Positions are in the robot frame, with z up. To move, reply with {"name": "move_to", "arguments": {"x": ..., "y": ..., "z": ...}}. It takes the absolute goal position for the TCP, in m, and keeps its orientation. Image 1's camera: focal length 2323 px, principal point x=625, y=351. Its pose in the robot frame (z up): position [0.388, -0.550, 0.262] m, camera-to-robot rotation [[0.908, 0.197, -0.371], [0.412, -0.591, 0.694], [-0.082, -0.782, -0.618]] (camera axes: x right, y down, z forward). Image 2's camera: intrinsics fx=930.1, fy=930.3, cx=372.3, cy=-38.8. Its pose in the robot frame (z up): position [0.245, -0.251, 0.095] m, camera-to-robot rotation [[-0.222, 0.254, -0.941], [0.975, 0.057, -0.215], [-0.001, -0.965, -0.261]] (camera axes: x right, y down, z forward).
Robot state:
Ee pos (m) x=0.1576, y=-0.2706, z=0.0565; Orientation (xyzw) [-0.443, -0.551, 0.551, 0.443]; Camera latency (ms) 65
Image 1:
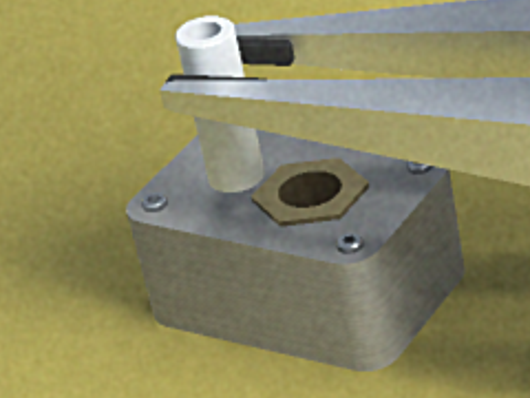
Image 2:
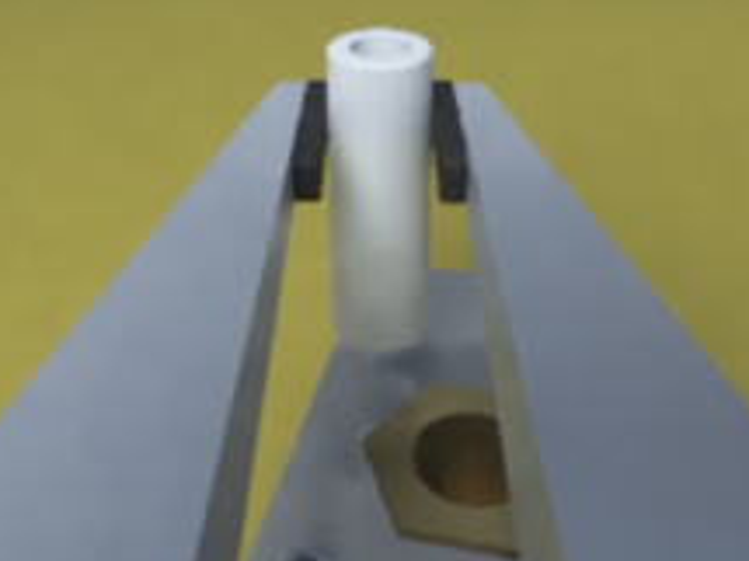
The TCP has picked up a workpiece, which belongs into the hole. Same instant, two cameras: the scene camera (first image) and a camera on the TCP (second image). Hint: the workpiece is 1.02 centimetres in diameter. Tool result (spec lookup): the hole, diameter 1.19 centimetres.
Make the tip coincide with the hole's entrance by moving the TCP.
{"name": "move_to", "arguments": {"x": 0.1649, "y": -0.2597, "z": 0.0481}}
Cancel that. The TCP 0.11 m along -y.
{"name": "move_to", "arguments": {"x": 0.1576, "y": -0.3806, "z": 0.0565}}
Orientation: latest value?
[-0.443, -0.551, 0.551, 0.443]
